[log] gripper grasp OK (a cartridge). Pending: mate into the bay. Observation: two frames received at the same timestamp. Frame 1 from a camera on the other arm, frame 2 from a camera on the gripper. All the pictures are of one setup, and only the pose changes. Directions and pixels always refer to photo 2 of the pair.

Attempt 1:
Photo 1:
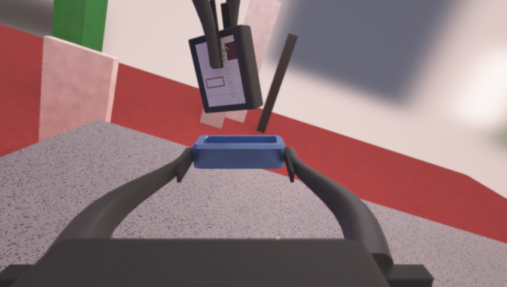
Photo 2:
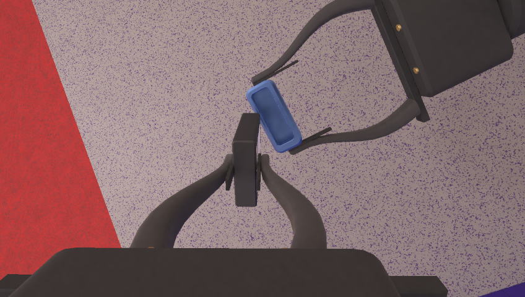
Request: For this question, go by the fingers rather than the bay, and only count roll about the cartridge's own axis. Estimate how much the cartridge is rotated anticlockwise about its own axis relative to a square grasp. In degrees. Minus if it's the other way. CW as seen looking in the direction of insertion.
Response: 0

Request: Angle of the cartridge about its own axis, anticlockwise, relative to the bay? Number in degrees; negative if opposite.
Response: -29

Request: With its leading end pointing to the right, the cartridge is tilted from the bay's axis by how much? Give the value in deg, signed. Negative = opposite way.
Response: -3
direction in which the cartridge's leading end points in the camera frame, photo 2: [0.03, -0.41, 0.91]

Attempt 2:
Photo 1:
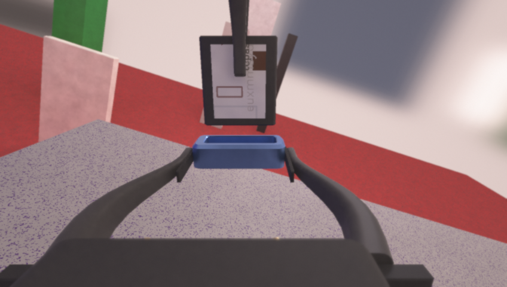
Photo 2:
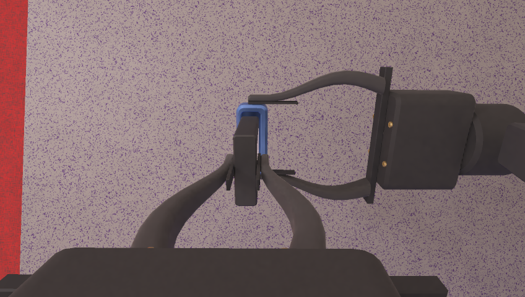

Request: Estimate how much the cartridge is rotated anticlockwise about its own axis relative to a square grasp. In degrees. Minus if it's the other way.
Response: 0

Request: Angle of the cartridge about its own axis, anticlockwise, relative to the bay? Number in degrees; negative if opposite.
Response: 0

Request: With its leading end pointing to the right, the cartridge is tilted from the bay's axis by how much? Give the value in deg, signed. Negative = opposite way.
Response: 0
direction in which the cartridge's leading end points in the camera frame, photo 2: [0.00, -0.30, 0.95]

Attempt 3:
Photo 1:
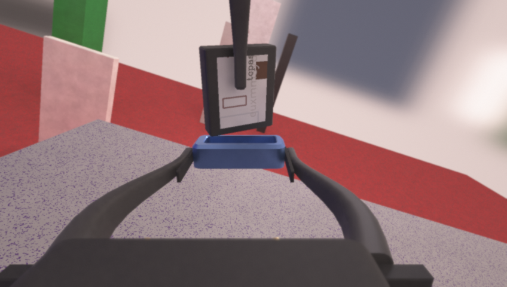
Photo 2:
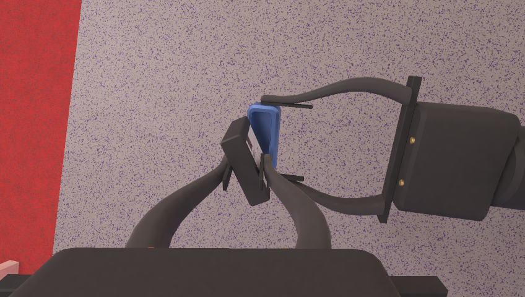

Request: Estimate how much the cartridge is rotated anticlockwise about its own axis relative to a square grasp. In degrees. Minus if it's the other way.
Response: 23

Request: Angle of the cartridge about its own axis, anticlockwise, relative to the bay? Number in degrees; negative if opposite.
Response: 26

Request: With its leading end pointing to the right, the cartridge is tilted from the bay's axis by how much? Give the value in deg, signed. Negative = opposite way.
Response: -9
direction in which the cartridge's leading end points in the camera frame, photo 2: [0.00, -0.30, 0.95]

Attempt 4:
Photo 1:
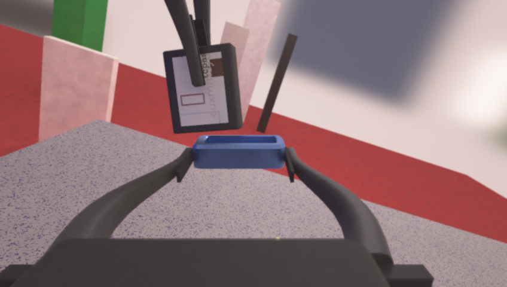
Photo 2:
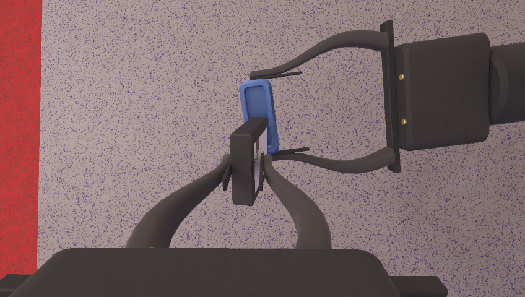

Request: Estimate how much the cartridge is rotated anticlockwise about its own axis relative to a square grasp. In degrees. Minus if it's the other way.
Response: 1

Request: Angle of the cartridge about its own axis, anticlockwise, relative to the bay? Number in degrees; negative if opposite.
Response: -8

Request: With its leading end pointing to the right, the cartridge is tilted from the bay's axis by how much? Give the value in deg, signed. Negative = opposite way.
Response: 9
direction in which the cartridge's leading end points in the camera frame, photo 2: [0.17, -0.28, 0.95]
